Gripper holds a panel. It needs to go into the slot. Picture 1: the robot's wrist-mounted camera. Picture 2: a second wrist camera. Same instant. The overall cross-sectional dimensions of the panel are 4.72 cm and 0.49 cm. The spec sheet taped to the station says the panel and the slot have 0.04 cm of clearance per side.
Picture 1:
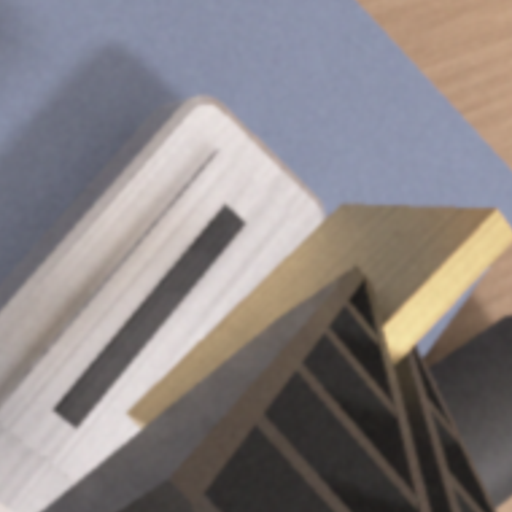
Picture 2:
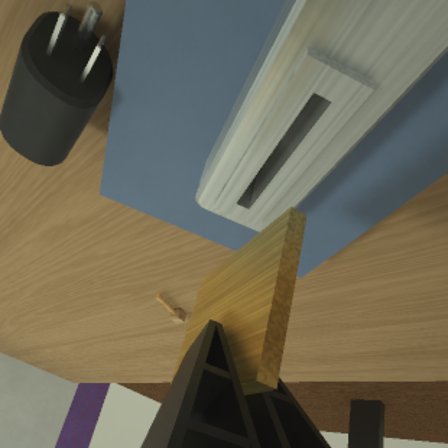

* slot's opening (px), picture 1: (152, 313)
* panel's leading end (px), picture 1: (246, 315)
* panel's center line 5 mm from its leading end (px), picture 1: (259, 318)
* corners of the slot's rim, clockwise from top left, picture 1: (225, 202), (247, 223), (76, 429), (51, 410)
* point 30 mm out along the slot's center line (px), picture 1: (208, 327)
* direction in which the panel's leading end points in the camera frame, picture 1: [-0.48, -0.06, 0.87]
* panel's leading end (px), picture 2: (244, 253)
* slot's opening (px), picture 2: (275, 162)
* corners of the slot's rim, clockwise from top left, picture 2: (313, 92), (332, 102), (249, 209), (235, 203)
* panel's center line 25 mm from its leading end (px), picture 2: (226, 326)
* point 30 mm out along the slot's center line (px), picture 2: (260, 234)
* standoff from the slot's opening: 35.1 mm
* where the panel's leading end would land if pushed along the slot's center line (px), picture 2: (263, 169)
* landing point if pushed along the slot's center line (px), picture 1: (176, 300)

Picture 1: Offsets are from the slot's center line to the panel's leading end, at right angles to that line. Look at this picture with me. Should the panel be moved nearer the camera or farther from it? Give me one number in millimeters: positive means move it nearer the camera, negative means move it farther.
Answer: +3.7 mm

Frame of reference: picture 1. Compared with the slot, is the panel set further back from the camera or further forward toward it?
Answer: Further back

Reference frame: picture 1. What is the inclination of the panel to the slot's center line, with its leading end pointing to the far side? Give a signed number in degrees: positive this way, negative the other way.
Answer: -1

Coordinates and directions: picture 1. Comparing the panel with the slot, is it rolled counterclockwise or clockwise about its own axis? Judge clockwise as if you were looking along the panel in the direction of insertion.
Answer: clockwise

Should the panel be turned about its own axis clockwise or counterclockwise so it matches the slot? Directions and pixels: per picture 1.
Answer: counterclockwise

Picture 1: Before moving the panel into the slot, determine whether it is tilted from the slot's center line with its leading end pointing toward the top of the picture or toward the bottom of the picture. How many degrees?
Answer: up, 1 degree

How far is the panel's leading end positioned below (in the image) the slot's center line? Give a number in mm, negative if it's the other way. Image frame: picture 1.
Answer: -3.2

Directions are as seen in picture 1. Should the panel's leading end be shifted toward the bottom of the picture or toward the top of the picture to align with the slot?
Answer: down

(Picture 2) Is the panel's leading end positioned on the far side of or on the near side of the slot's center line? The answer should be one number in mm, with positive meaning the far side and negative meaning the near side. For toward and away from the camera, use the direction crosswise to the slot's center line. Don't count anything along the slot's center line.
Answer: 3.6
